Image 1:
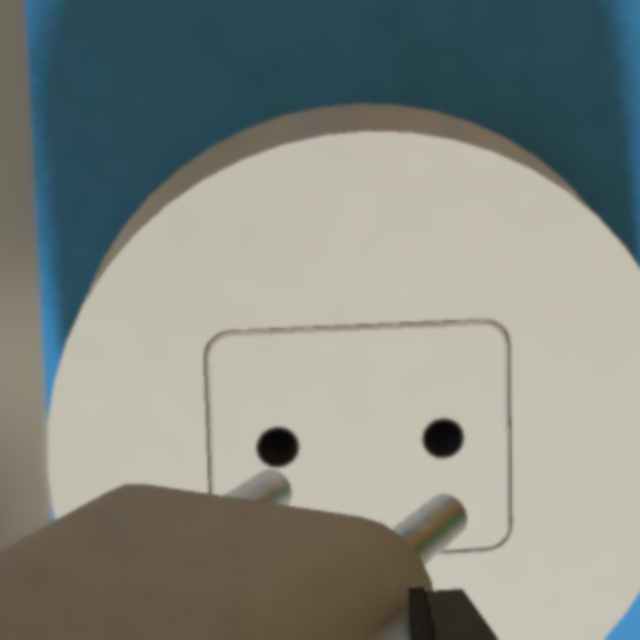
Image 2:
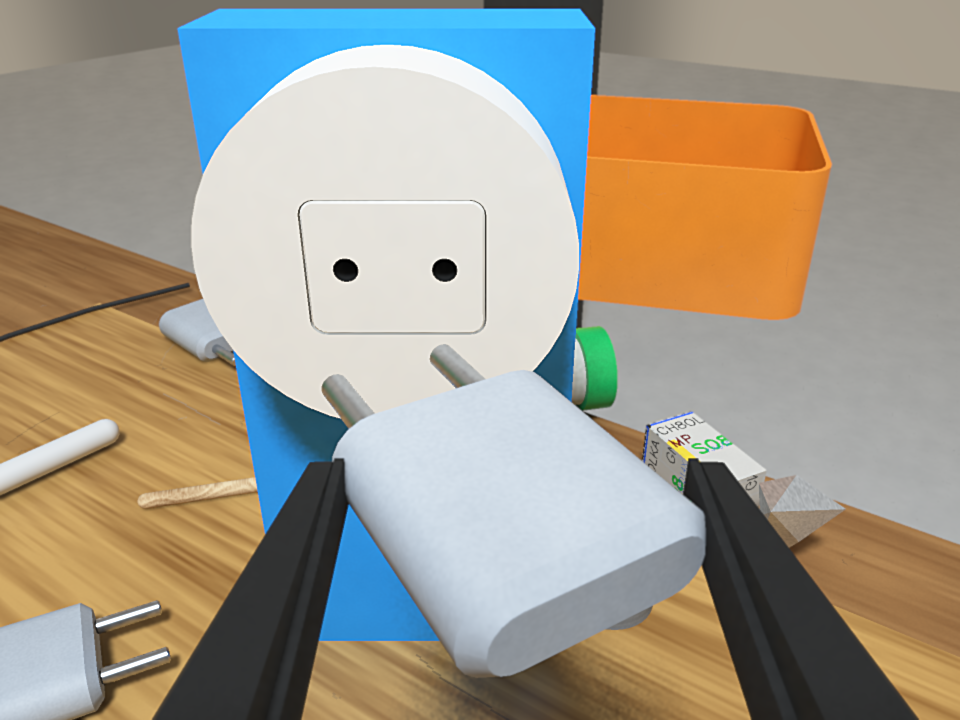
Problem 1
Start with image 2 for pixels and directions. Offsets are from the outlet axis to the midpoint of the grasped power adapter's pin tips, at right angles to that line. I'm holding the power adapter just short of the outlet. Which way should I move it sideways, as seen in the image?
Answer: Left.
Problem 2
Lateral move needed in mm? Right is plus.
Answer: -2.4 mm
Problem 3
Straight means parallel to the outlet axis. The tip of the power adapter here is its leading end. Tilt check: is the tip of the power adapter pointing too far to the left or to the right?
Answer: left
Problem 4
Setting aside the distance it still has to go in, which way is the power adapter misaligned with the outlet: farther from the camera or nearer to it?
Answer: Farther
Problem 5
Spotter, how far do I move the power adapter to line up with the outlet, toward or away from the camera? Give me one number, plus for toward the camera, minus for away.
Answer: +4.0 mm
